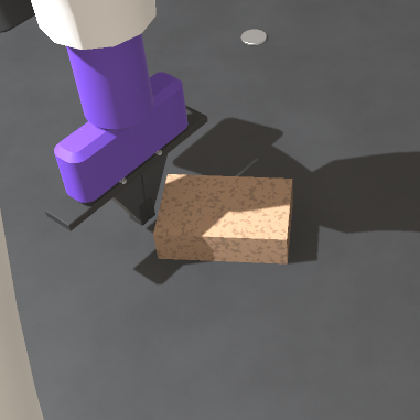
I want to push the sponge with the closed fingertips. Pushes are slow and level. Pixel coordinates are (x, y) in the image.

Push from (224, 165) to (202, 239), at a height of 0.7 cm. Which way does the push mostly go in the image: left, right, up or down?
down

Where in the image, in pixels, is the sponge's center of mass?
(226, 218)

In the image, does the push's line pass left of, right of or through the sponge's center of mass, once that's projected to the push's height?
Left of it

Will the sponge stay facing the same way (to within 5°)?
No
